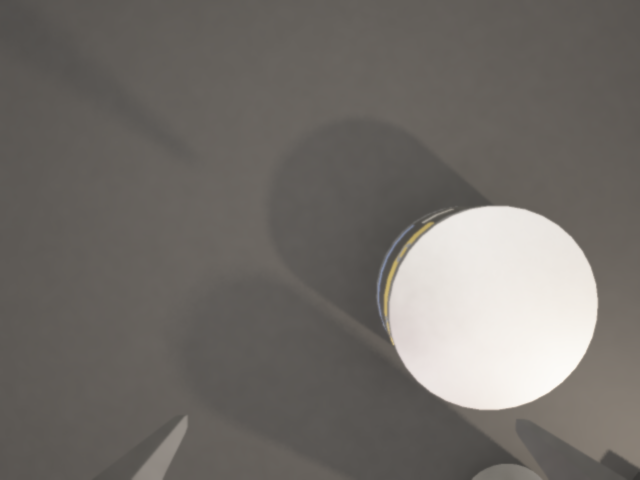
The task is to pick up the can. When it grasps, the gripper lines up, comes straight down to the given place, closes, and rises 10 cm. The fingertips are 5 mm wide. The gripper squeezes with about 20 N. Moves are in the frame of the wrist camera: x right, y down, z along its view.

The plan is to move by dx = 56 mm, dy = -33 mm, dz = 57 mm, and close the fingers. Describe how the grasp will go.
It's held firmly, and lifts cleanly.

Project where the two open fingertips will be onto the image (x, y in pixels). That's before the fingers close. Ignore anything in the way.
(353, 289) and (572, 291)

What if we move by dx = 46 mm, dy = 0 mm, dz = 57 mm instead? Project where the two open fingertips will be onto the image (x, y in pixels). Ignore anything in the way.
(331, 360) and (550, 362)

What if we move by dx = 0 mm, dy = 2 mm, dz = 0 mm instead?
(187, 425) and (515, 429)

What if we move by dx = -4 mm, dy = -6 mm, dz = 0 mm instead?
(173, 401) and (501, 404)

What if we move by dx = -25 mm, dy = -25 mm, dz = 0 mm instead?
(106, 341) and (434, 344)

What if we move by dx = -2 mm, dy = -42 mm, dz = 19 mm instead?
(199, 276) and (481, 279)

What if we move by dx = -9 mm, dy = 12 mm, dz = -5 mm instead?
(148, 471) and (492, 475)

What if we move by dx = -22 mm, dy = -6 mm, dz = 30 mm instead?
(157, 367) and (418, 370)

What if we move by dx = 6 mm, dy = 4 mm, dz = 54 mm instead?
(244, 372) and (466, 374)
